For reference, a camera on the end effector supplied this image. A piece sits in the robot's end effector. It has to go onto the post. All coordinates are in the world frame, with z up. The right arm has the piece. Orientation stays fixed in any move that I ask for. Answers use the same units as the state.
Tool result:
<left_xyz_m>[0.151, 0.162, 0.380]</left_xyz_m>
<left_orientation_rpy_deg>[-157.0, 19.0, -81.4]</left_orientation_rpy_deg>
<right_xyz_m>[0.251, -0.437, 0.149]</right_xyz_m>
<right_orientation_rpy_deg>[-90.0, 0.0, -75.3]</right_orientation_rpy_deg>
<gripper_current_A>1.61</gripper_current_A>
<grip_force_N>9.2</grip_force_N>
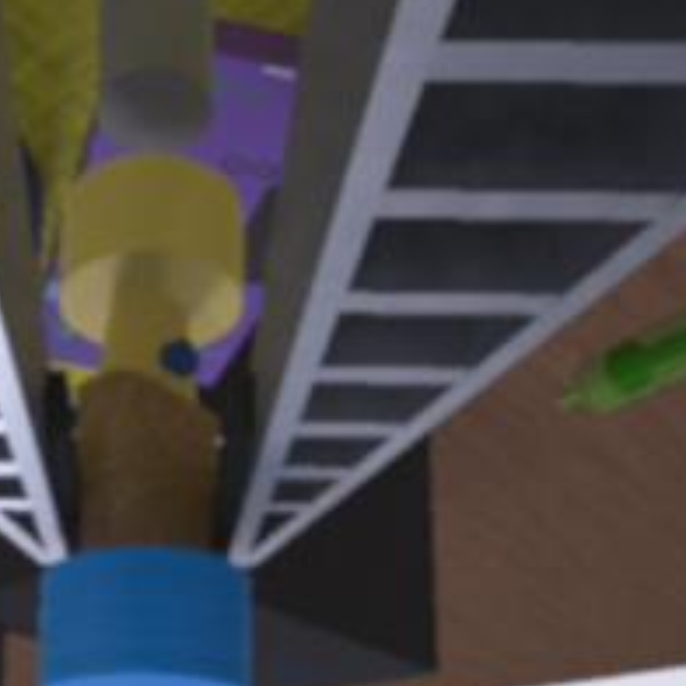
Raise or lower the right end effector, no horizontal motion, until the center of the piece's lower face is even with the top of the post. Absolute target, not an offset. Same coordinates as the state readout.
[0.251, -0.437, 0.138]
